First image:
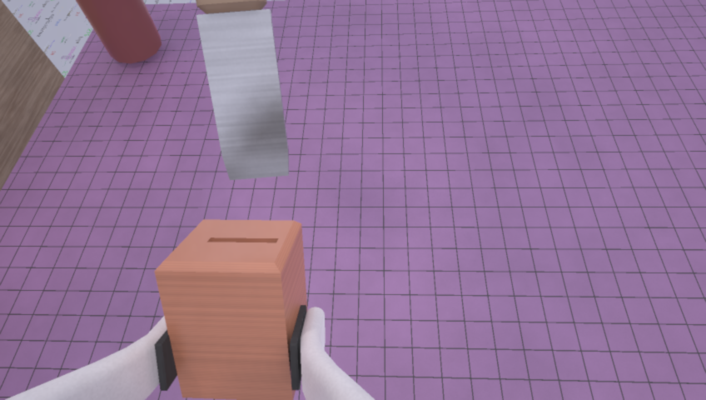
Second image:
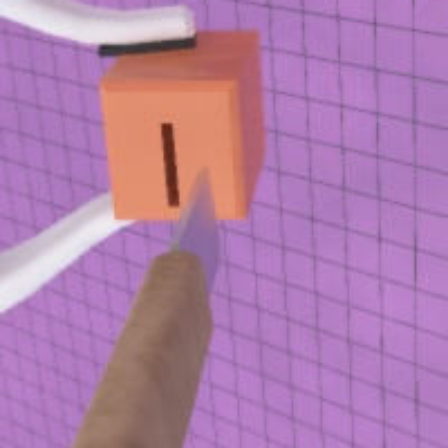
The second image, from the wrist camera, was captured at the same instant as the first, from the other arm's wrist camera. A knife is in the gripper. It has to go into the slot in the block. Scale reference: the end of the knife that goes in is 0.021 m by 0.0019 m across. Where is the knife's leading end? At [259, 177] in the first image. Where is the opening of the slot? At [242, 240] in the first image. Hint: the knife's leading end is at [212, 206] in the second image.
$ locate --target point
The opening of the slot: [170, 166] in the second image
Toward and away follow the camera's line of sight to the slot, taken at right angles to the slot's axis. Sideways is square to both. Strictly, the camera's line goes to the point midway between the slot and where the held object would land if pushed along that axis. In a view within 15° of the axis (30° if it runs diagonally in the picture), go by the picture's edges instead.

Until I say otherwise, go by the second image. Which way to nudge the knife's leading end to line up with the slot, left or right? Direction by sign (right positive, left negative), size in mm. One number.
-12.7
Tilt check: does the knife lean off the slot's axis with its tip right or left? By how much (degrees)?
0 deg
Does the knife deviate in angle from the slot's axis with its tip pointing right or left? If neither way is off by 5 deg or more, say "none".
none
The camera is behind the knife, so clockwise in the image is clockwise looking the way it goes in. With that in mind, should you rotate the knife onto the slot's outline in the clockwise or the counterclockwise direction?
Rotate it in the clockwise direction.
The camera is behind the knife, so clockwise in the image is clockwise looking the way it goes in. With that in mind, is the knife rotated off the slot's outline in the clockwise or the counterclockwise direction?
It's rotated off in the counterclockwise direction.
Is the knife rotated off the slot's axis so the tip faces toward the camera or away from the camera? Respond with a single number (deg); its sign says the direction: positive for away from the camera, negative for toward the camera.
+4
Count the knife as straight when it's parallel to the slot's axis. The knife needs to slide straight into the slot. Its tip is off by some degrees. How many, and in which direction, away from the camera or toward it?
4 degrees, away from the camera.
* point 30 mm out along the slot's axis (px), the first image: [230, 146]
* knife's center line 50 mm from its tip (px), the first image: [233, 9]
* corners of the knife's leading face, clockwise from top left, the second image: [203, 167], [208, 166], [221, 244], [217, 244]
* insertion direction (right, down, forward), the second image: [-0.02, -0.39, 0.92]
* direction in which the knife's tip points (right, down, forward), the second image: [-0.05, -0.34, 0.94]
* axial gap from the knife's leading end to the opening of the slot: 16.6 mm
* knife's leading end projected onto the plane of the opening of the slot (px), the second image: [222, 179]
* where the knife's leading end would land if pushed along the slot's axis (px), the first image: [264, 223]
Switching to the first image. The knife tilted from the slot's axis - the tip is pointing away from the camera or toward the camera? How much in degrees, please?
toward, 3 deg
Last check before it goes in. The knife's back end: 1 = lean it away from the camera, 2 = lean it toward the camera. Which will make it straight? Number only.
2
